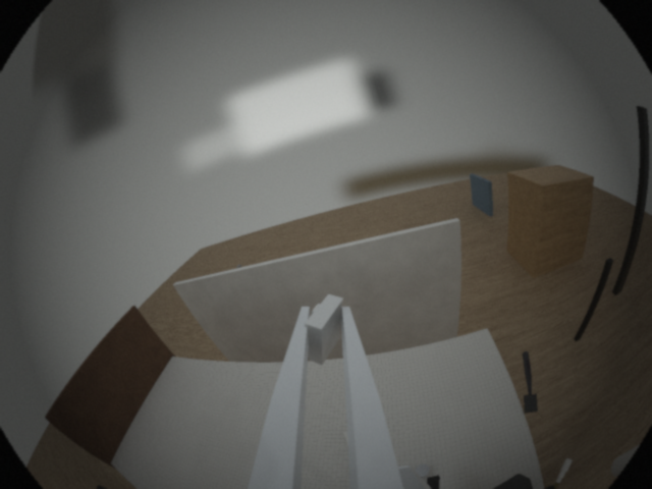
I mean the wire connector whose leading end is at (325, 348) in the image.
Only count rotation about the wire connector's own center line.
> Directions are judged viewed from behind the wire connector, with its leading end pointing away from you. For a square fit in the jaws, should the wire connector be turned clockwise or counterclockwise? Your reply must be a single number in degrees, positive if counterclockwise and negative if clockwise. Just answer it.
26

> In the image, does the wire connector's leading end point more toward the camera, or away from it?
away

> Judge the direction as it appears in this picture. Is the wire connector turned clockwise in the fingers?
yes

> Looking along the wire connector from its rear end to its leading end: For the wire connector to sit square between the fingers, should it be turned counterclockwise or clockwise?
counterclockwise
